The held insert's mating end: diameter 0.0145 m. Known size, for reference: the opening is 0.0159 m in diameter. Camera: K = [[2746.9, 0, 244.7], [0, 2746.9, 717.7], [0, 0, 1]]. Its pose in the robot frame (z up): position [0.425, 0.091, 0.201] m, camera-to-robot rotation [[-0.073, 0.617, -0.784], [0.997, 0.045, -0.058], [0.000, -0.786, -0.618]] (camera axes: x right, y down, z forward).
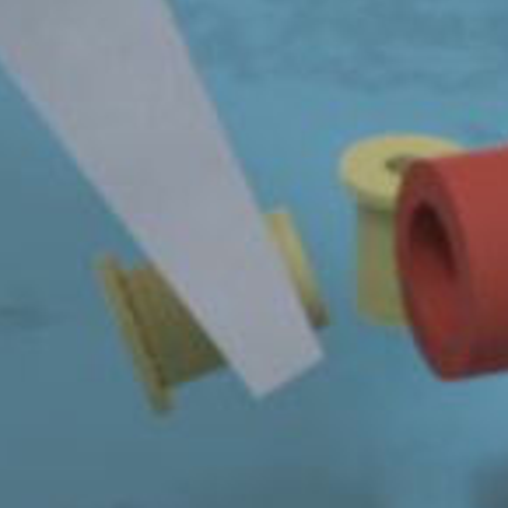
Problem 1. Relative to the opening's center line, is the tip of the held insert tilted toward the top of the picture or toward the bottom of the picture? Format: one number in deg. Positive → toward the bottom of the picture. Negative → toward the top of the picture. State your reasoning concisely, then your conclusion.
Tip at (306, 266)
20 mm back along its center line: (144, 331)
If it were straight, that would be at (139, 293)
The difference has a component of 38.7 px toward the bottom of the picture
At about 8.87 px/mm, that's 38.7 / 8.87 = 4.4 mm
Its back end leans asin(4.4 / 20) = 13° that way, so its tip points toward the top of the picture
Final answer: -13
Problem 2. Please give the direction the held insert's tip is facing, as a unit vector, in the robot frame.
[-0.25, 0.91, 0.32]
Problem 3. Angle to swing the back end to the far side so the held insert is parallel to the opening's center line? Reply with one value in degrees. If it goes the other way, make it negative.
-16
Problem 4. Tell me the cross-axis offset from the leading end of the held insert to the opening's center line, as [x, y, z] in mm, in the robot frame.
[5.6, 2.3, 0.2]
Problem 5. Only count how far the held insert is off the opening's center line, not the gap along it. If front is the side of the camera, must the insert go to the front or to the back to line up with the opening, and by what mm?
To the front, 5.3 mm.
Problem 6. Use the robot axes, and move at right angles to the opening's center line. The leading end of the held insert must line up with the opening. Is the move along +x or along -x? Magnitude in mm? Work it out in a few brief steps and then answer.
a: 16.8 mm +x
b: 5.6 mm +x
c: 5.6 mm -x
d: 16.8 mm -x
Move toward the bottom of the picture ≈ 2.9 mm, along [0.47, 0.19, -0.86]
Move to the far side ≈ -5.3 mm, along [-0.80, -0.33, -0.51]
x: 2.9 × 0.47 + -5.3 × -0.8 = 5.6 mm
Final answer: b
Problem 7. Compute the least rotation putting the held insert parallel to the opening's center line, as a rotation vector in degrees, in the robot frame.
[-17, -7, 7]
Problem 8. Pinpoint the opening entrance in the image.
(432, 271)
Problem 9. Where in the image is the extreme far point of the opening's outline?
(410, 274)
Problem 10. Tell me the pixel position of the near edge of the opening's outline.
(456, 268)
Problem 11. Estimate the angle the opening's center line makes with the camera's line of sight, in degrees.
71
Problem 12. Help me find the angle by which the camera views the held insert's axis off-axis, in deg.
89
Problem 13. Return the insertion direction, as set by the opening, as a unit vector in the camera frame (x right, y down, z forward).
[0.95, -0.19, 0.24]
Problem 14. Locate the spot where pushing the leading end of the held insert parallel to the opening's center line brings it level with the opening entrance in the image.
(413, 249)
